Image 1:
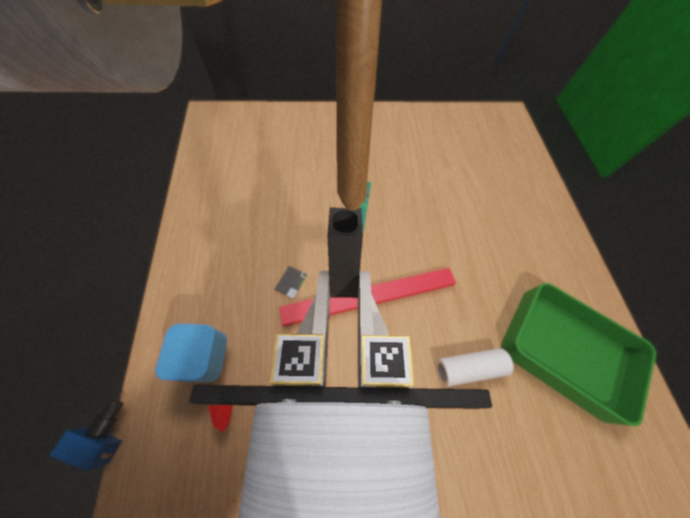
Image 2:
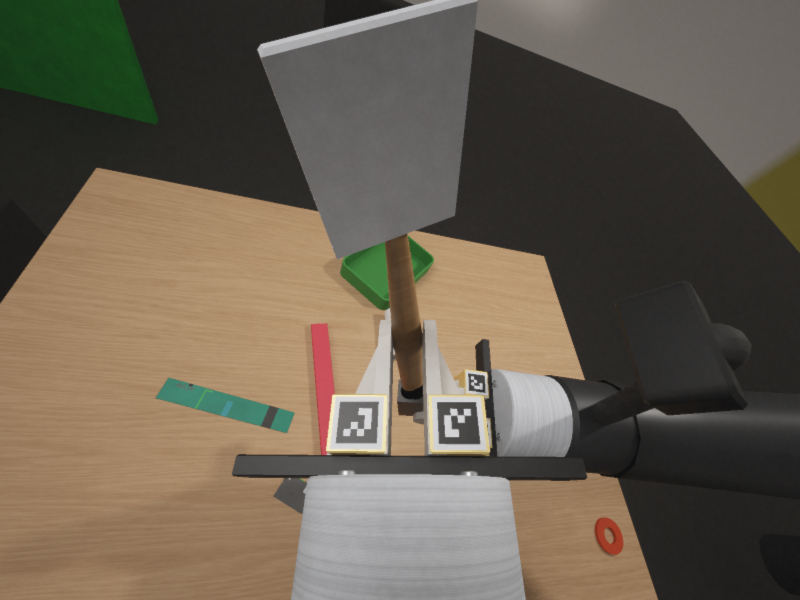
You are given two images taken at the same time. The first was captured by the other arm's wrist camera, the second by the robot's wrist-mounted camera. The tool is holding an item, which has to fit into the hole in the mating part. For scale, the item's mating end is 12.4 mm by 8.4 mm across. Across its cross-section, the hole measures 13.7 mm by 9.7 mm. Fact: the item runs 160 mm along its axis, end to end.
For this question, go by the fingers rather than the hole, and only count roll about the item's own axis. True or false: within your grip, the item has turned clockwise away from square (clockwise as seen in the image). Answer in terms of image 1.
False
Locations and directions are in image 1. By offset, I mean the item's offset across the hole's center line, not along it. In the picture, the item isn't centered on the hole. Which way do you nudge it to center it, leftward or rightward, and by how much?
Leftward, 2 mm
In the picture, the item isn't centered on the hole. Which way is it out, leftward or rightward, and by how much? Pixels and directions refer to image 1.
Rightward, 2 mm
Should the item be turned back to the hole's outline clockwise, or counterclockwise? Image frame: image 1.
clockwise
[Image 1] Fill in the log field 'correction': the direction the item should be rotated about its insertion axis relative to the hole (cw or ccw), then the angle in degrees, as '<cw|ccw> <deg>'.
cw 27.6
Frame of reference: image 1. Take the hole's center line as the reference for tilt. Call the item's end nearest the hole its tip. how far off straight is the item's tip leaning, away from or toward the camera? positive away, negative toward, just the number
-2.7°
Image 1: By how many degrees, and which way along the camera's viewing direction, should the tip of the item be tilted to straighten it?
2.7° away from the camera
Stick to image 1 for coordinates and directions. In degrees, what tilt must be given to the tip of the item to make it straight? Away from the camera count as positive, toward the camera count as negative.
+2.7°
